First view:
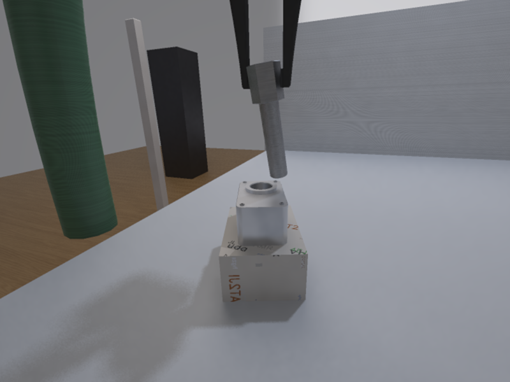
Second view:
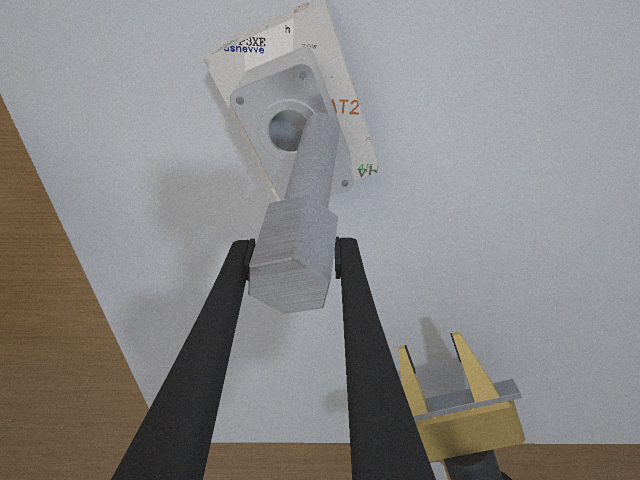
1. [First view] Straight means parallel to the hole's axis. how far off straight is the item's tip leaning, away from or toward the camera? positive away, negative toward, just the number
+5°

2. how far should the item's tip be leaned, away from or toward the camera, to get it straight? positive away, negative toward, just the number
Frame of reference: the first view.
-5°

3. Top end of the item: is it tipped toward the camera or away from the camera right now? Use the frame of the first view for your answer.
toward

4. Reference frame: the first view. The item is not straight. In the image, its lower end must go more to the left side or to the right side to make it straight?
left

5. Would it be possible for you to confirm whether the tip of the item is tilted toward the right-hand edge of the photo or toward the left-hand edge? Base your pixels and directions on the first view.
It is tilted toward the right-hand edge.

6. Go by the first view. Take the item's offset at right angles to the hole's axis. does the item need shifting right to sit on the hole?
no
